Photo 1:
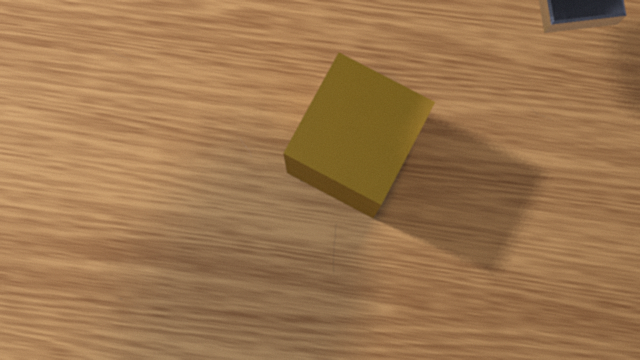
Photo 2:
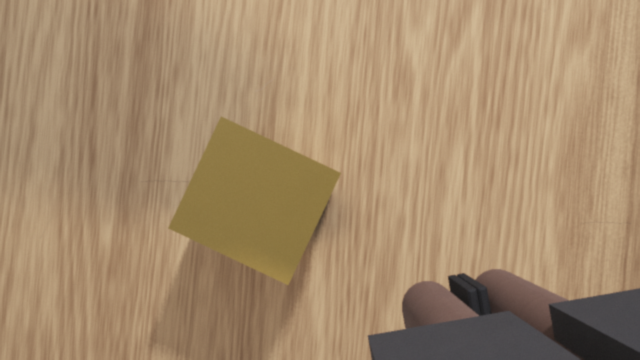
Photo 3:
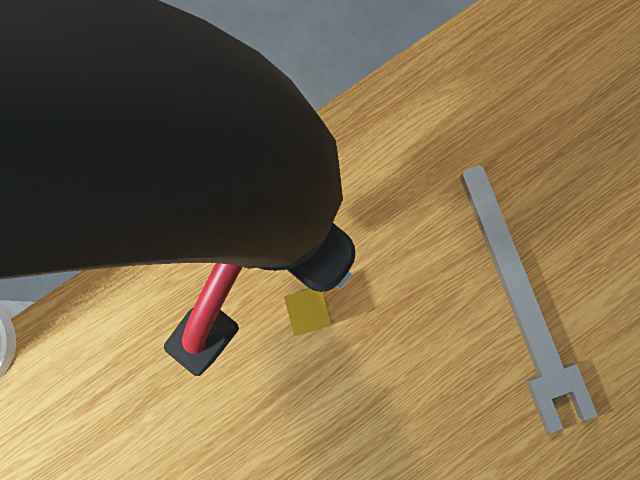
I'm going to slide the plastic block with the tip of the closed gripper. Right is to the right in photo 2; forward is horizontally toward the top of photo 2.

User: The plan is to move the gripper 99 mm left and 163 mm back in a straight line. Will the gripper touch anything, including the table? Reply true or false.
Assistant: false
